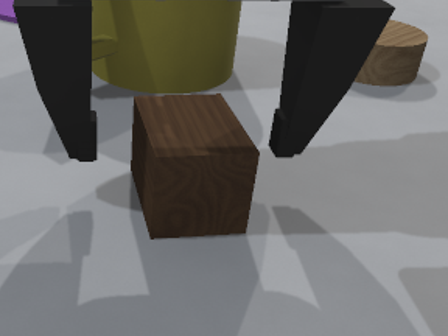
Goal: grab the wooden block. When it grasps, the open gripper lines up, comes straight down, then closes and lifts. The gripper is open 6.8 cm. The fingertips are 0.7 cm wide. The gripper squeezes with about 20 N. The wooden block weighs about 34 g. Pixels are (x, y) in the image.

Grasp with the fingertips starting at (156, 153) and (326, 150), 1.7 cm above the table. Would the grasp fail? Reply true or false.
true
